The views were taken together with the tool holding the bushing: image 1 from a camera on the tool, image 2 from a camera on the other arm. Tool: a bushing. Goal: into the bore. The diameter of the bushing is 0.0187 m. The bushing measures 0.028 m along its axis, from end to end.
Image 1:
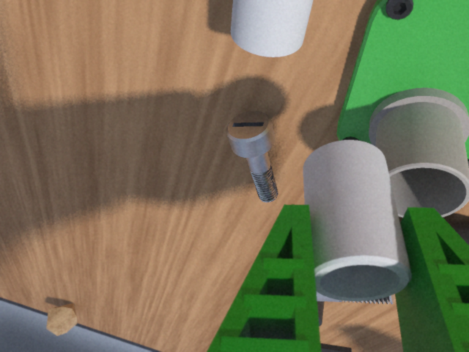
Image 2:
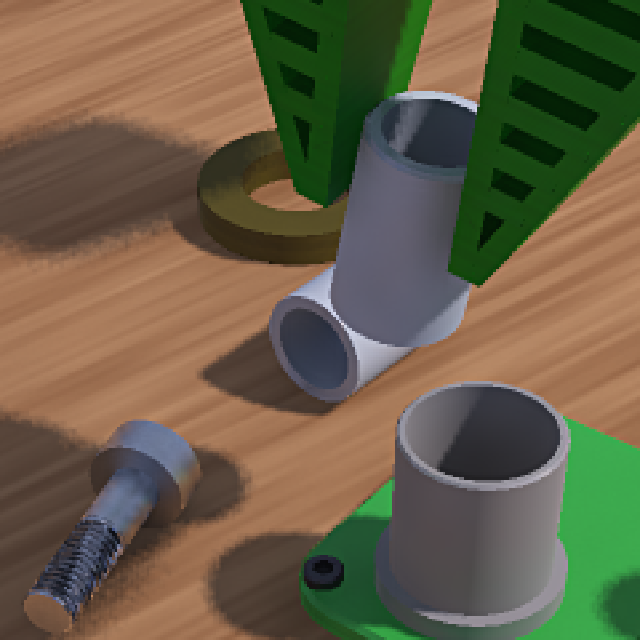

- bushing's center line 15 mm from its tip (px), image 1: [351, 223]
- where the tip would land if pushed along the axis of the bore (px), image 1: [345, 150]
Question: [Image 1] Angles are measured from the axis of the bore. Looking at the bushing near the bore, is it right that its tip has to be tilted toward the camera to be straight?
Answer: No
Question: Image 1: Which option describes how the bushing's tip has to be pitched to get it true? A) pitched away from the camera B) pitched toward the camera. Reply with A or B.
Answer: A
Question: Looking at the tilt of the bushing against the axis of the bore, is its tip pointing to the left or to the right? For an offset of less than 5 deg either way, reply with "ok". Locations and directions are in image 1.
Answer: left
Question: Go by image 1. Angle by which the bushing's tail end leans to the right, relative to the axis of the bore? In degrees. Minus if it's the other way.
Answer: 9.5
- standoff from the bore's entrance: 6 mm
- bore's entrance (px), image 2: [482, 431]
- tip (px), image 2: [396, 300]
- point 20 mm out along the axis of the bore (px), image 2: [494, 306]
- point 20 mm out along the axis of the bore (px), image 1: [425, 264]
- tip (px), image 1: [343, 168]
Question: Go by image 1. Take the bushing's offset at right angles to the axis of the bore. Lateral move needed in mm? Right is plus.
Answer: 18 mm
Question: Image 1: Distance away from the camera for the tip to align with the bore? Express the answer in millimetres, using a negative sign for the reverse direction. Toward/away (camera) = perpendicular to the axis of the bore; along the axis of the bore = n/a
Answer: 16
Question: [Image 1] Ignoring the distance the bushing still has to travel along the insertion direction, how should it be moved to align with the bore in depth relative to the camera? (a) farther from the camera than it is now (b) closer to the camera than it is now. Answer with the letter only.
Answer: a
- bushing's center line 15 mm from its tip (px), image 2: [417, 214]
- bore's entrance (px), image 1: [421, 194]
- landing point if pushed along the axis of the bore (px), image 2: [394, 335]
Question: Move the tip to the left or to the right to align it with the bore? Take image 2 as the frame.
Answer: right
